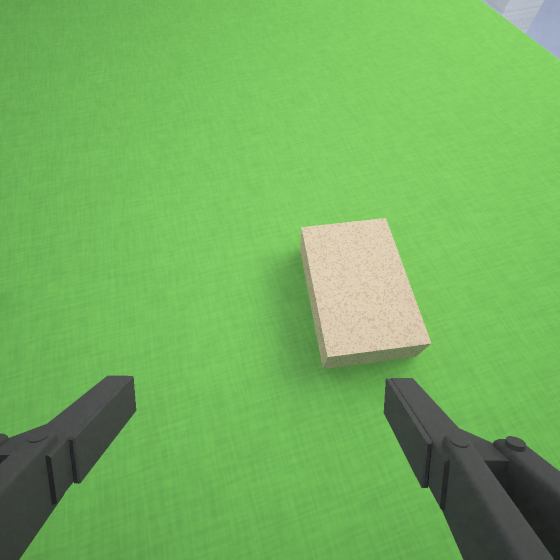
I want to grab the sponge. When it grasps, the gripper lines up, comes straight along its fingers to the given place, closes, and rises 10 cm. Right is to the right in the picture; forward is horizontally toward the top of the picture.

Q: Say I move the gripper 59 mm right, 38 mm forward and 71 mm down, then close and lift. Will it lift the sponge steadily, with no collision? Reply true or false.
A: false

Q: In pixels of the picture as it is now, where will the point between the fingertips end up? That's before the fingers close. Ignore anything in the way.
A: (360, 353)
